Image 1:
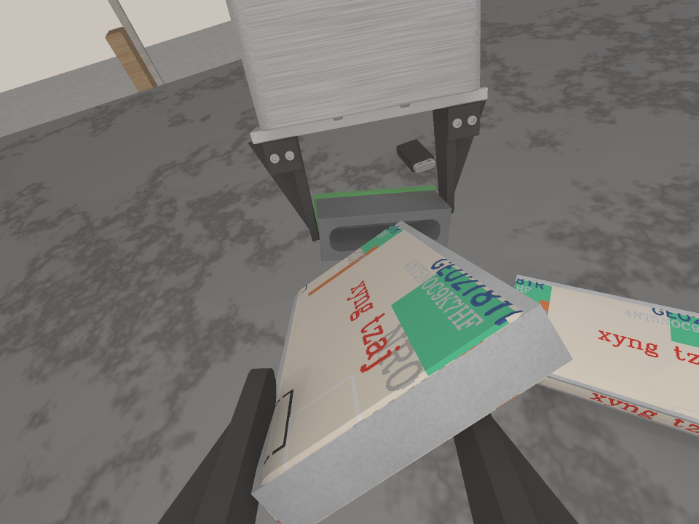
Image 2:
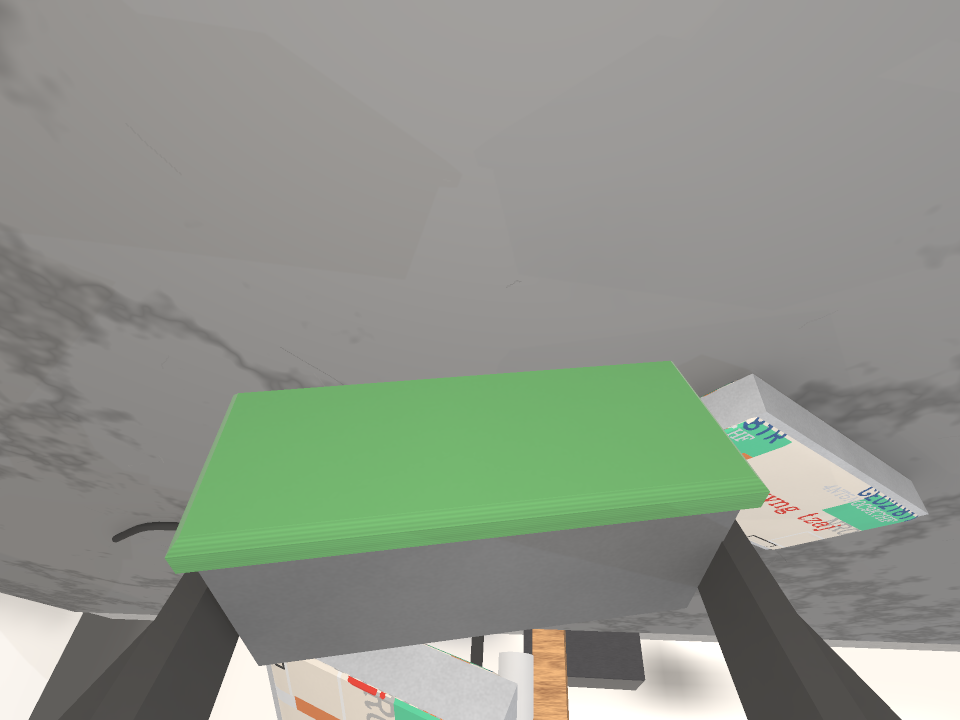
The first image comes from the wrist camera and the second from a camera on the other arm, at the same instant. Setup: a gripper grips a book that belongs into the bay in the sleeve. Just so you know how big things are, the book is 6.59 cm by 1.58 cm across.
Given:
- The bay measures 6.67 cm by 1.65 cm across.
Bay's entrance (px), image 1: [385, 235]
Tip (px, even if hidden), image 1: [354, 269]
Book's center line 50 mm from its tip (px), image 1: [366, 306]
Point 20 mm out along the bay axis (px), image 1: [392, 252]
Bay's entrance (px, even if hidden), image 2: [474, 564]
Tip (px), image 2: [379, 655]
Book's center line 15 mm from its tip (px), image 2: [383, 699]
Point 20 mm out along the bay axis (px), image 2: [473, 612]
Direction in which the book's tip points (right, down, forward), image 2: [-0.01, -0.94, -0.33]
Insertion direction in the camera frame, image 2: [0.01, -0.80, -0.60]
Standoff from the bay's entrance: 34.4 mm
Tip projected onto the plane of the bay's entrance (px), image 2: [359, 580]
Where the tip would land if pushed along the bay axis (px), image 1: [346, 238]
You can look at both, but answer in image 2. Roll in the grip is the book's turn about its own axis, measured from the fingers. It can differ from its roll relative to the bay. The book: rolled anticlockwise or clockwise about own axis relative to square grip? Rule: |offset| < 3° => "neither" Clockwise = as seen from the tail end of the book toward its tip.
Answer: Anticlockwise
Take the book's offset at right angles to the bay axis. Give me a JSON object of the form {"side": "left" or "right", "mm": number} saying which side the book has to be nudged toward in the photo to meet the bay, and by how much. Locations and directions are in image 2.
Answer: {"side": "right", "mm": 23.0}
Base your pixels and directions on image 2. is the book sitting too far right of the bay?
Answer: no
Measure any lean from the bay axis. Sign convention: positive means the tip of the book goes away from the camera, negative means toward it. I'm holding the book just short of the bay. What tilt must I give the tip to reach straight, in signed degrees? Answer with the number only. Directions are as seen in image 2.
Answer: -17
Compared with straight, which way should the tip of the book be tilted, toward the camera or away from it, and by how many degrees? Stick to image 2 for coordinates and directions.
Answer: Toward the camera, 17°
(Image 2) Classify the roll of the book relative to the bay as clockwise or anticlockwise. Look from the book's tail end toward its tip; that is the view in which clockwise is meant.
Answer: Anticlockwise
